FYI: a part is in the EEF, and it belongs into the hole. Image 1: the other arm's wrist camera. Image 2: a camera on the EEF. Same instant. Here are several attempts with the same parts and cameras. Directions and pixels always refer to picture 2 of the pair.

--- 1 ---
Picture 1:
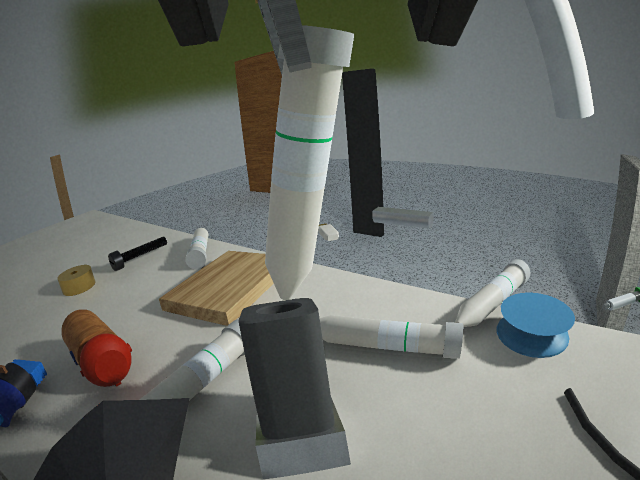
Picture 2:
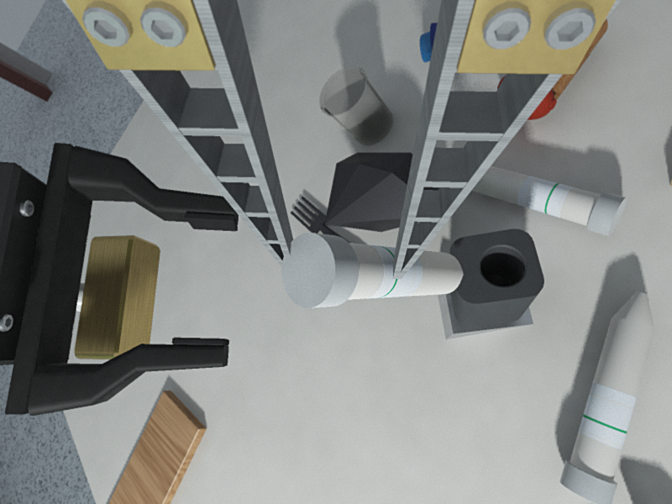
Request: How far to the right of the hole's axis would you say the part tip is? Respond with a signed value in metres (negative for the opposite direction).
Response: -0.0186

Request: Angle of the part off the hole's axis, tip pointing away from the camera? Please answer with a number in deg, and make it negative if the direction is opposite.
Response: 24

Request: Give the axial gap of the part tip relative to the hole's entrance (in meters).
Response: 0.0089 m

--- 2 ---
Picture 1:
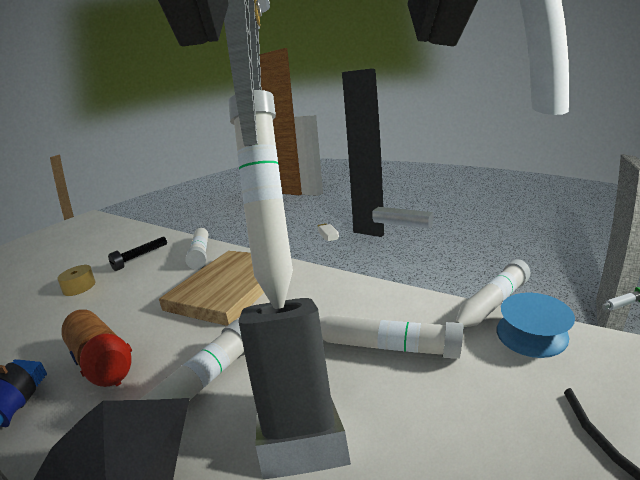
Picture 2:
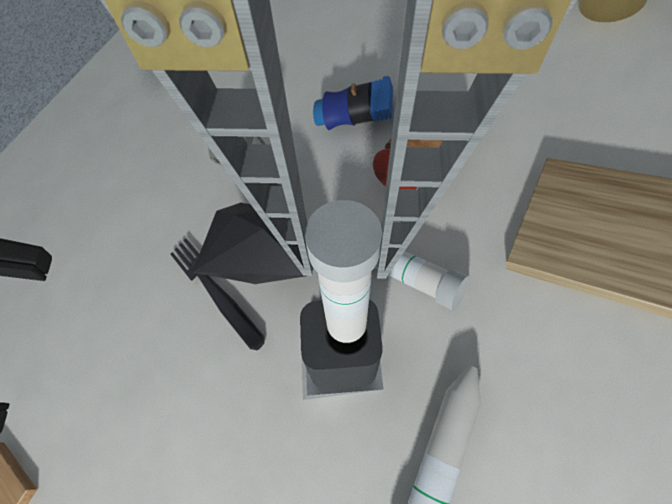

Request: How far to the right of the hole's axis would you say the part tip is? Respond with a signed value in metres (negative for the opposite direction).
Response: 0.0000

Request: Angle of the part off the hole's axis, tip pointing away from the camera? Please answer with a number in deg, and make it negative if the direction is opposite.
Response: 0

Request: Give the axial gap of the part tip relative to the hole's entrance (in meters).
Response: 0.0002 m

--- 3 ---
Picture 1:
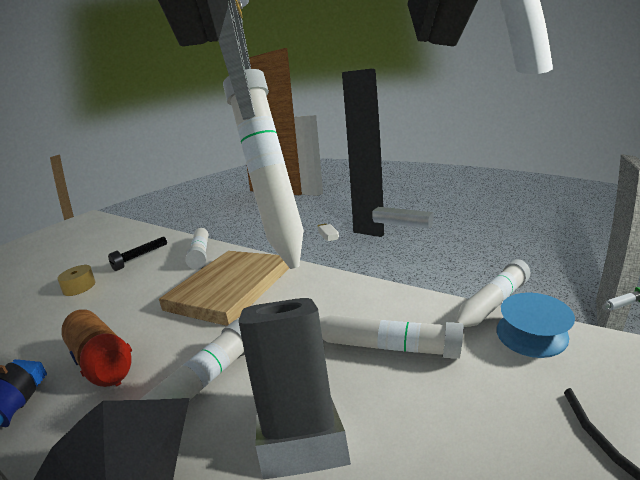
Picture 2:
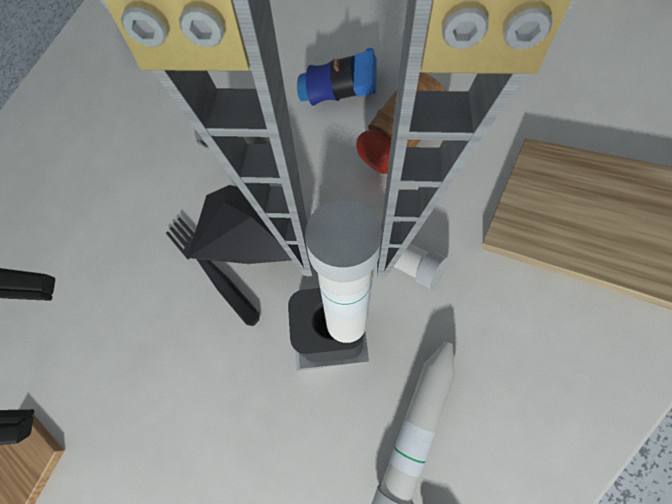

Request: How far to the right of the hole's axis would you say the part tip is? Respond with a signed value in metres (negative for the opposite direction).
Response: 0.0088

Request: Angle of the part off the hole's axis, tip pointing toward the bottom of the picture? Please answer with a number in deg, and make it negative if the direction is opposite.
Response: 8

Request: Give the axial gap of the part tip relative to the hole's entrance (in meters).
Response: 0.0171 m
